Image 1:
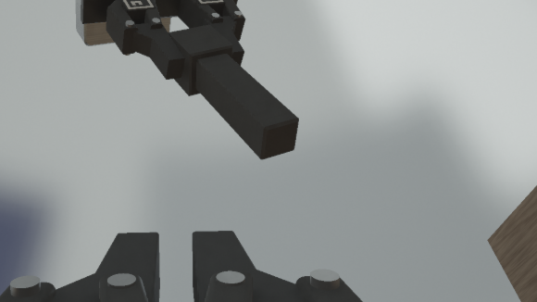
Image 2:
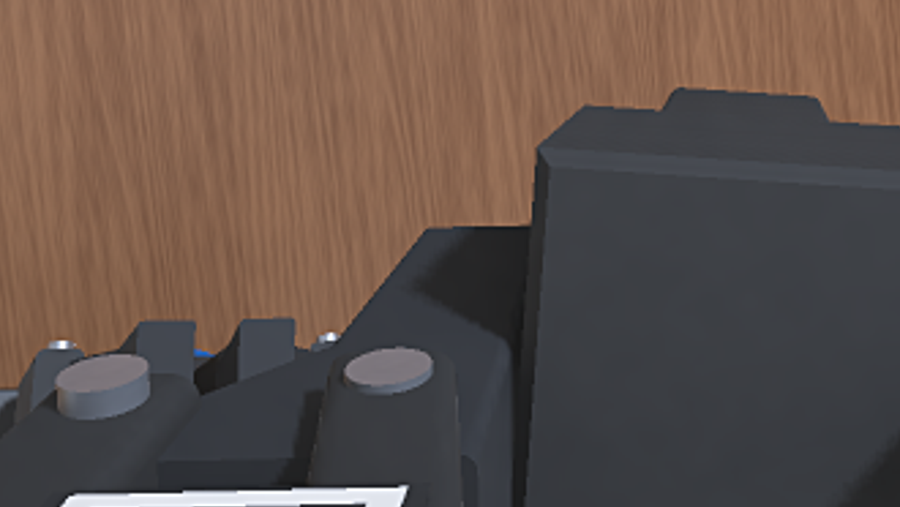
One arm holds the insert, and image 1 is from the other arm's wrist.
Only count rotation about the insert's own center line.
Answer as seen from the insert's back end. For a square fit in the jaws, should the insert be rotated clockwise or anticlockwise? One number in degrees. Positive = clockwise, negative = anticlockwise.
-5
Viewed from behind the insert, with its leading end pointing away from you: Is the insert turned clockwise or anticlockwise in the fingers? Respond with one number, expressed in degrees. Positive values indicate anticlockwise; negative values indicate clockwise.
-5
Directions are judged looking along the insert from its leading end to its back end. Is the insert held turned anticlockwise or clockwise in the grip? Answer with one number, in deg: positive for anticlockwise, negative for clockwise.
5
